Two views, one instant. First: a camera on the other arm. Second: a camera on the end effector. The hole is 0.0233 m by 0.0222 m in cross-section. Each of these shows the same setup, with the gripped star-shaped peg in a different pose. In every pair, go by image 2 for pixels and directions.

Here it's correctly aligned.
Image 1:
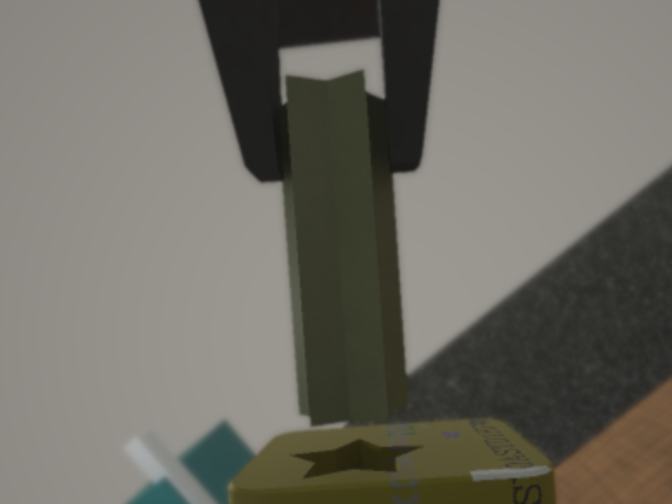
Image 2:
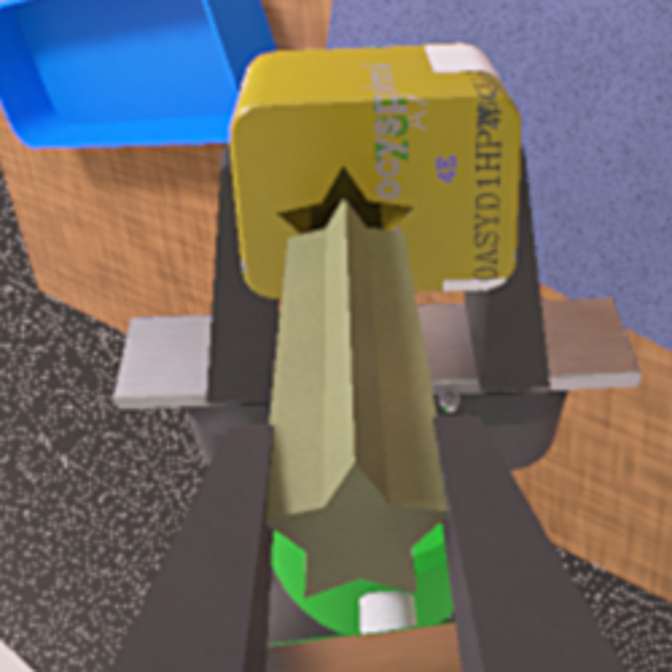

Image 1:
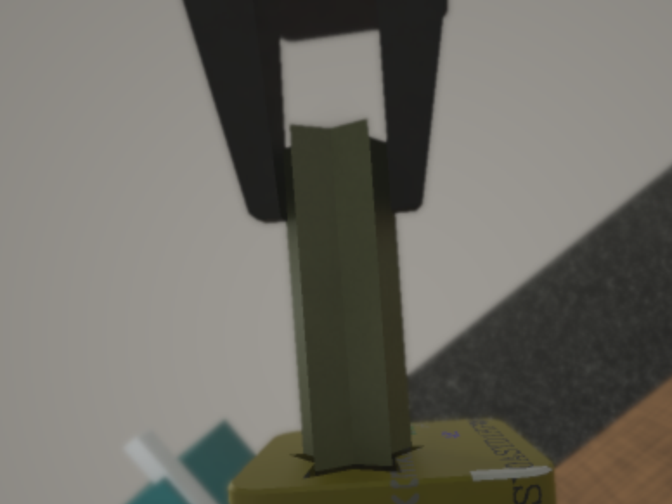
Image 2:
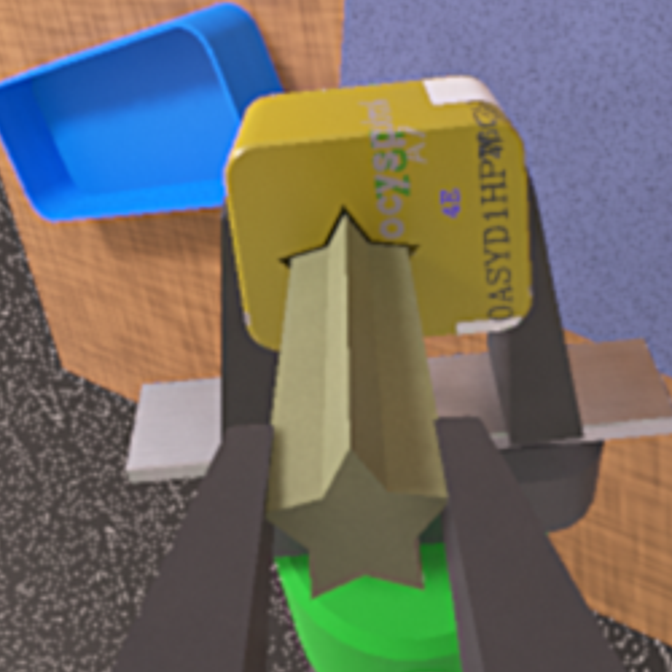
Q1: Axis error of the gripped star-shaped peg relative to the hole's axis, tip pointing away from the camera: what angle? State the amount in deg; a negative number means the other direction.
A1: +0.1
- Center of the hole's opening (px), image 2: (350, 273)
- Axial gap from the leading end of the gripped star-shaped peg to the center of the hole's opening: 0.2 mm
